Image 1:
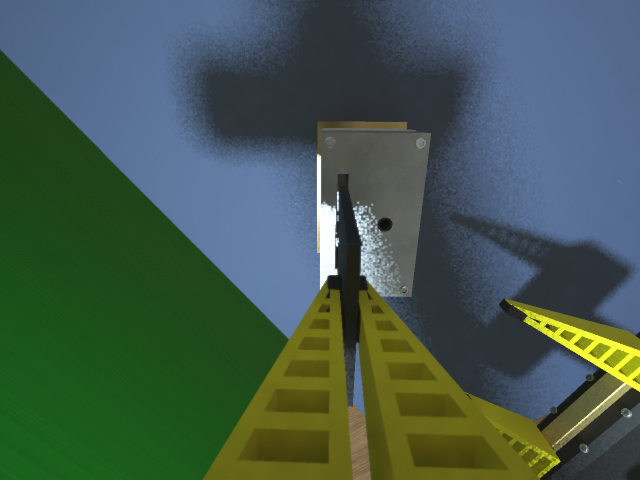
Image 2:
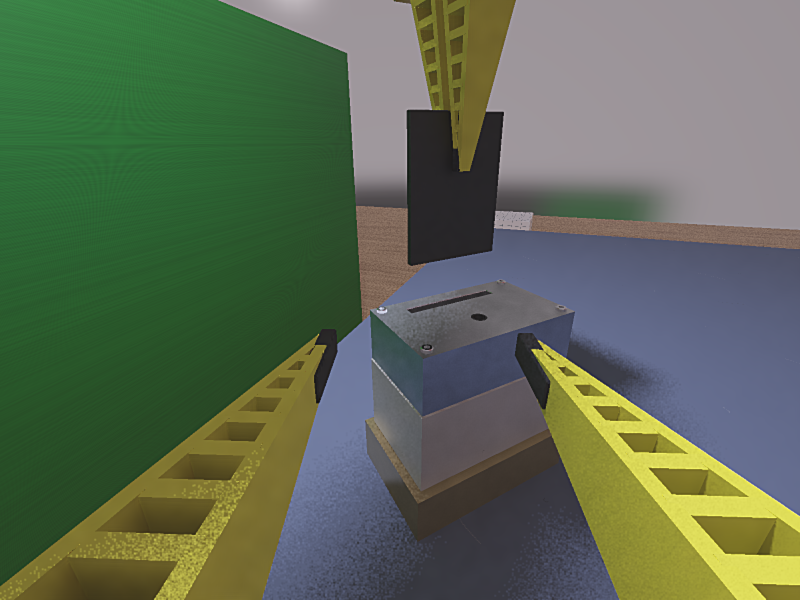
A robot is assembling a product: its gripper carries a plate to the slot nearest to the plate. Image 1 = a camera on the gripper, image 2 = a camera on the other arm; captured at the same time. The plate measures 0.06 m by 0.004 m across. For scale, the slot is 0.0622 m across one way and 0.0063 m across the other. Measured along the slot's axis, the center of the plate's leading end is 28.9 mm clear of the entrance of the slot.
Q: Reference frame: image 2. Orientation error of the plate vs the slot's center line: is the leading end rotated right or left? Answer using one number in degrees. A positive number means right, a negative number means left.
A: 0
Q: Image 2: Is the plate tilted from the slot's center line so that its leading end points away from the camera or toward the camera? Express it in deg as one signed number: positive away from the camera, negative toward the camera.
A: 0
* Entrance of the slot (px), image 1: x=341, y=223
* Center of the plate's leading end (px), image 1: x=341, y=241
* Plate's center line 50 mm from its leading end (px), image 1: x=346, y=286
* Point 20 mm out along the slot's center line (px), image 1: x=342, y=234
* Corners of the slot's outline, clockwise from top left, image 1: x=337, y=173, x=348, y=173, x=344, y=268, x=335, y=268
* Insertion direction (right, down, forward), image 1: [0.03, -0.35, 0.94]
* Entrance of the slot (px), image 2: x=451, y=300
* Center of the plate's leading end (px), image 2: x=452, y=257
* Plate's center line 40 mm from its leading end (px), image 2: x=454, y=189
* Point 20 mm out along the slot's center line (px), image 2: x=452, y=271
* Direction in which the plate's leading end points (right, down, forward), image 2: [0.02, 0.93, 0.38]
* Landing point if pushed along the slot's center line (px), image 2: x=450, y=300
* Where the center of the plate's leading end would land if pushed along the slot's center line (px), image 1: x=340, y=224
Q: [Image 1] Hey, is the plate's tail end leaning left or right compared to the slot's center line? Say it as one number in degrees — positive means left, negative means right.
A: 0
